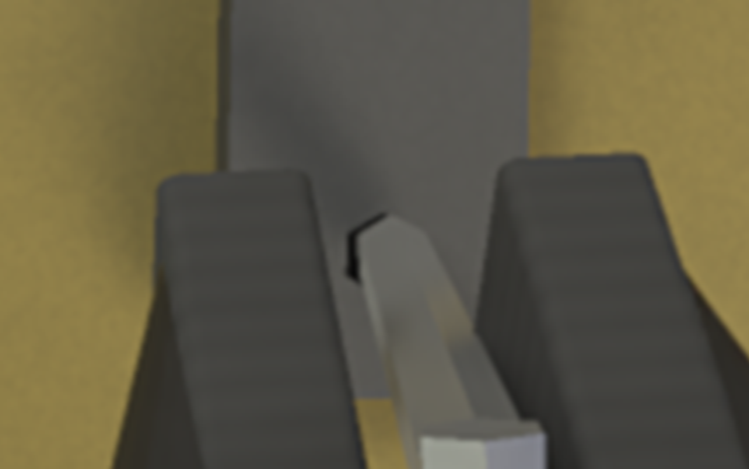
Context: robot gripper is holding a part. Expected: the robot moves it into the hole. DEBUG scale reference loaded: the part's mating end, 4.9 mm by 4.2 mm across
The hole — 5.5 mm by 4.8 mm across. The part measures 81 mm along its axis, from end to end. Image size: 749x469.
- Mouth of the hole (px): (382, 255)
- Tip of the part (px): (392, 252)
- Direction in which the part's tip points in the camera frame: [0.06, -0.02, 1.00]
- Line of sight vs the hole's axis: 12.1 degrees
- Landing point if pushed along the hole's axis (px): (388, 249)
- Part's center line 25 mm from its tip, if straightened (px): (474, 304)
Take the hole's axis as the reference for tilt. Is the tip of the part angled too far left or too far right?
Too far right
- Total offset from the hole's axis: 0.5 mm
